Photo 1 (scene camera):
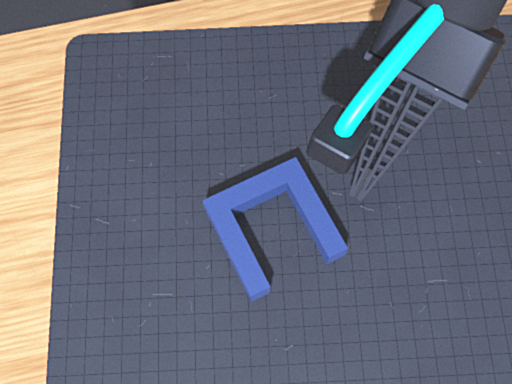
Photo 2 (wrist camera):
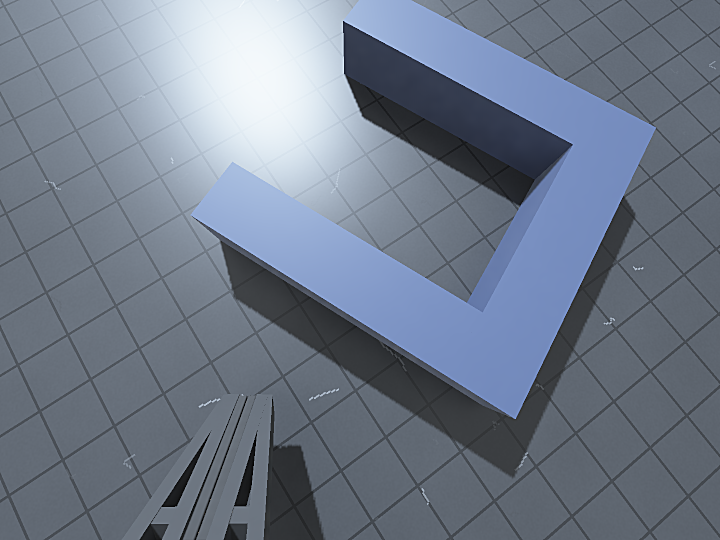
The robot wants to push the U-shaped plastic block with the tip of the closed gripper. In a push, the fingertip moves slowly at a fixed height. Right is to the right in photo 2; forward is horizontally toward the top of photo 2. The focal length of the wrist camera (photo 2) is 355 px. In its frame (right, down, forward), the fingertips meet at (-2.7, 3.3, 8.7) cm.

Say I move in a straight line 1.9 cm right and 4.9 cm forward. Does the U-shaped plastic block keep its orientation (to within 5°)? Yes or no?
No

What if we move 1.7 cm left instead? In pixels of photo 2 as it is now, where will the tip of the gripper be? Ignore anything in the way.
(178, 404)

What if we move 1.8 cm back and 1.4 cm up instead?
(223, 512)
